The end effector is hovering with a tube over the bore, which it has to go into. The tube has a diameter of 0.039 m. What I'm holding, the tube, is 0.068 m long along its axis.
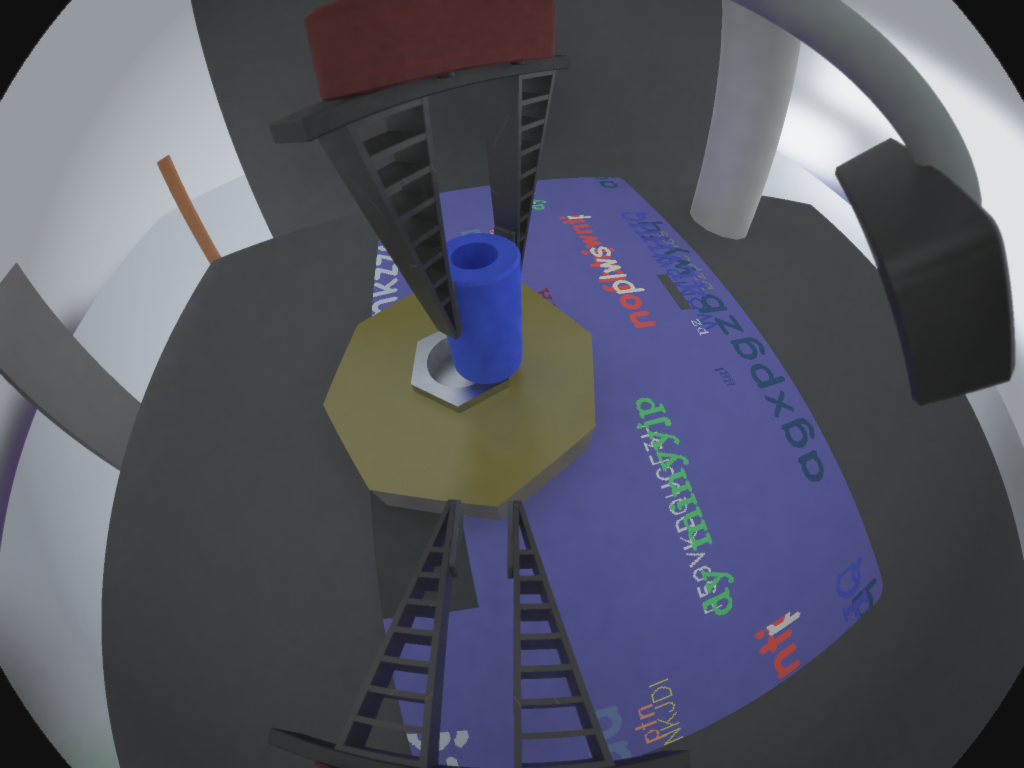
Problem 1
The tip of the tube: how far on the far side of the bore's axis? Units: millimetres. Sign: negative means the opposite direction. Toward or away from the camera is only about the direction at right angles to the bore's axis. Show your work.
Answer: Lower end at (487, 355), bore at (460, 359)
Gap along the axis ≈ 3.7 mm
Pushed straight in, it lands at (488, 359)
Its miss has a component of 5.3 px towards the camera
Scale that way ≈ 1.36 px/mm
Offset = 5.3 / 1.36 = 3.9 mm
=> -3.9
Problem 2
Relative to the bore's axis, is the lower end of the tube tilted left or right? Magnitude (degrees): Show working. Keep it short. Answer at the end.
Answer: Lower end at (487, 355)
50 mm back along its center line: (478, 286)
If it were straight, that would be at (479, 286)
The difference has a component of 0.7 px left
At about 2.19 px/mm, that's 0.7 / 2.19 = 0.3 mm
Its top leans asin(0.3 / 50) = 0° that way
=> 0°
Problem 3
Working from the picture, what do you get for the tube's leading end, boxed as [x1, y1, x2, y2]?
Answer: [453, 330, 522, 384]
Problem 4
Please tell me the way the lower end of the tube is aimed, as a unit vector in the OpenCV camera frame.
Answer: [0.04, 0.57, 0.82]
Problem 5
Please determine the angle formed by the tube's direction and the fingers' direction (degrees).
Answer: 0°
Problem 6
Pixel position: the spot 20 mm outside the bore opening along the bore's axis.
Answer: (455, 335)
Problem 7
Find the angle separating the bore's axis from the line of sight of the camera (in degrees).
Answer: 40°
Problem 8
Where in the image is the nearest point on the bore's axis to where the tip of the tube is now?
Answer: (459, 355)
